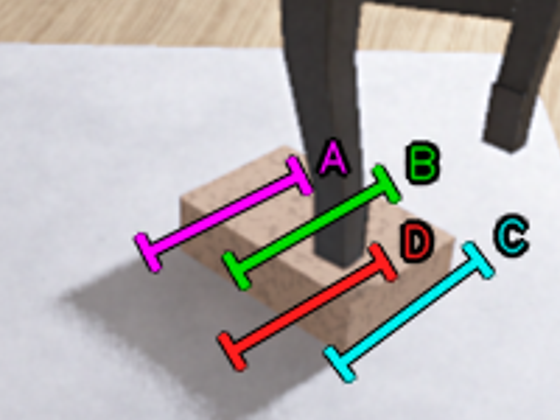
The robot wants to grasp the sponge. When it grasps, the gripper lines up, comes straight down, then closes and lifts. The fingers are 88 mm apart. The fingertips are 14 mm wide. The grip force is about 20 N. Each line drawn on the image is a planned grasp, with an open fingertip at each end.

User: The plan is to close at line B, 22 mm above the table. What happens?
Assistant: It's held firmly, and lifts cleanly.
